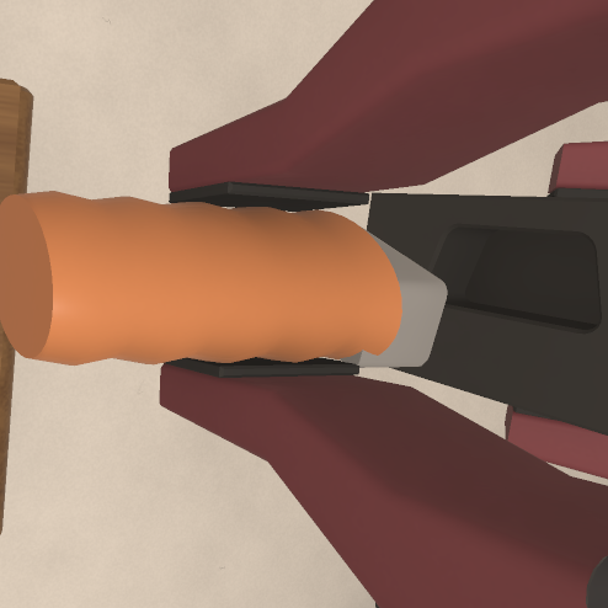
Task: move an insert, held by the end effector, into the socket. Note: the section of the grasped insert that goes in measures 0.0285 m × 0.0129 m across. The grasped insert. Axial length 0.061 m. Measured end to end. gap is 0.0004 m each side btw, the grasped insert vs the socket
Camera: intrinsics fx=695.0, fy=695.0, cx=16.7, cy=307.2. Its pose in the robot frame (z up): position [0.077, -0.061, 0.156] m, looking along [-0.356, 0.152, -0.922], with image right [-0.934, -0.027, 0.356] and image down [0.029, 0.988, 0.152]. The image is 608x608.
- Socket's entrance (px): (504, 272)
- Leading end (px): (379, 284)
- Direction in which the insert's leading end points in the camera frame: [0.95, 0.01, 0.32]
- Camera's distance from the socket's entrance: 13.8 cm
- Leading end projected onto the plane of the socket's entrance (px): (474, 287)
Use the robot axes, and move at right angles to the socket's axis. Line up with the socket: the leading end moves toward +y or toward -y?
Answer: -y
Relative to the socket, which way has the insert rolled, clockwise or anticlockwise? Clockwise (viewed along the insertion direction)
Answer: Clockwise
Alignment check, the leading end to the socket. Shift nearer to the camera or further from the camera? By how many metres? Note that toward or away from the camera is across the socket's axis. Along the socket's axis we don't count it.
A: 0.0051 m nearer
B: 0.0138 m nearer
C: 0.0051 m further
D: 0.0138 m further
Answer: A
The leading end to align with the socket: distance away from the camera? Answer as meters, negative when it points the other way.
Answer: -0.0051
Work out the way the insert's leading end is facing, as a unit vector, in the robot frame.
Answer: [-1.00, 0.04, 0.04]
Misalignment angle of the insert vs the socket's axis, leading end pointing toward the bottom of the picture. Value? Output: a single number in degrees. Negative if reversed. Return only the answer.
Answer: 0
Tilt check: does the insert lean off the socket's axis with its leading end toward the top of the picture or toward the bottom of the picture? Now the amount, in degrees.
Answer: 0°
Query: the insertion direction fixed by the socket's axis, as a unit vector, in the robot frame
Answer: [-1.00, 0.04, 0.04]
